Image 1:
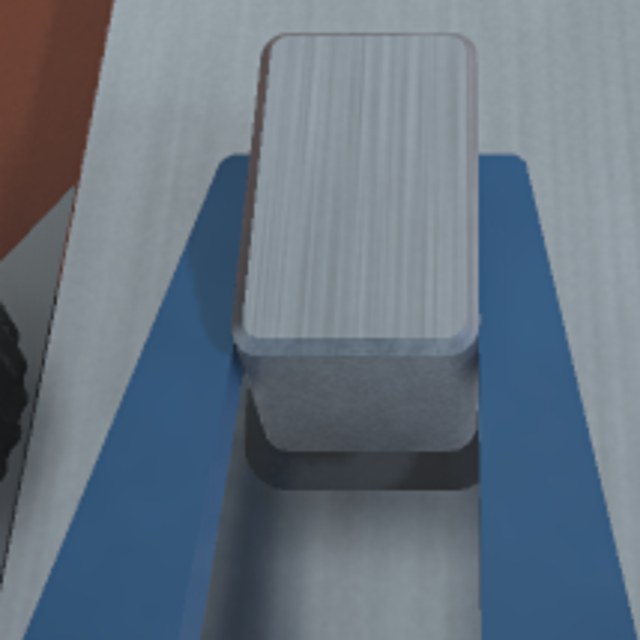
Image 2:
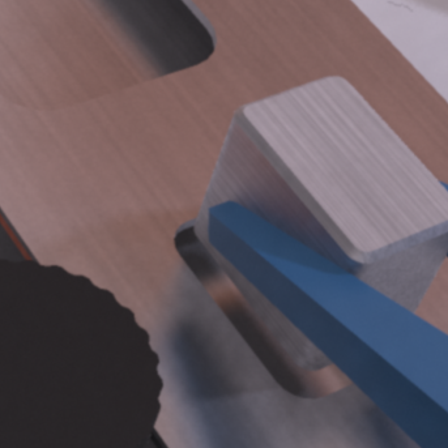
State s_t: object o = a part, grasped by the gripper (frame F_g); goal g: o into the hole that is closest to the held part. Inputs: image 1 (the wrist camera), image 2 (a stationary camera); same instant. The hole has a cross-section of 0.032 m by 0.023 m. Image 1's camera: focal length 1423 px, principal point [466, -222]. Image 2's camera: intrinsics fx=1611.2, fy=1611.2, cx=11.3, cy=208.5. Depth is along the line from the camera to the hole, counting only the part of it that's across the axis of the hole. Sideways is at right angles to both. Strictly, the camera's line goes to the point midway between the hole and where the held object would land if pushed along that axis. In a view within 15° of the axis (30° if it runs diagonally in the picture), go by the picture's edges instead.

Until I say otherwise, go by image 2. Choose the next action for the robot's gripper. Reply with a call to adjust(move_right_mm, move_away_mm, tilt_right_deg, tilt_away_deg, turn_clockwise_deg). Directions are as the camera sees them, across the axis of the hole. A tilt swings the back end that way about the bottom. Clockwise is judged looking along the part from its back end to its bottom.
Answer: adjust(0.2, 0.1, 0, 0, 0)
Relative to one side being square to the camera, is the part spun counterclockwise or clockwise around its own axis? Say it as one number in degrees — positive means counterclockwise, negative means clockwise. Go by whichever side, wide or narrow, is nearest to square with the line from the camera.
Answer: -34.9
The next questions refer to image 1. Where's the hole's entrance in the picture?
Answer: [379, 305]
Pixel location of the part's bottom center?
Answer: [376, 295]
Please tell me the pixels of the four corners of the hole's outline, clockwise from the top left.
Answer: [271, 147], [500, 147], [505, 491], [237, 491]
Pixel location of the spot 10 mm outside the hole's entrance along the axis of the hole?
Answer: [373, 261]
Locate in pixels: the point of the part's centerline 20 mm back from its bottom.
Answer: [364, 199]
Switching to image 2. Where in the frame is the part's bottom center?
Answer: [296, 279]
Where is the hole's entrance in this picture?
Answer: [294, 288]
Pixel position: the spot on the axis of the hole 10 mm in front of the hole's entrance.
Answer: [315, 242]
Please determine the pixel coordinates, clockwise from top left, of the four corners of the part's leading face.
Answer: [194, 230], [289, 195], [401, 329], [304, 372]
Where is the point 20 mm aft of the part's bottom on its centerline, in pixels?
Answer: [340, 182]
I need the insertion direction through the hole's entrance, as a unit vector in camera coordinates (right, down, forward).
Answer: [-0.14, 0.64, 0.75]
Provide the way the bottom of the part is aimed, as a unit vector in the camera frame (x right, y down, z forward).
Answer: [-0.14, 0.64, 0.75]
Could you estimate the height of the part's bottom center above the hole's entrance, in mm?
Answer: 2 mm
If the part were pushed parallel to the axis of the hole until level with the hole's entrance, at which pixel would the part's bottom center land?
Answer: [292, 288]
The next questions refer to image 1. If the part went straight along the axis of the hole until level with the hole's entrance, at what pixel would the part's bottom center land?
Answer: [377, 304]
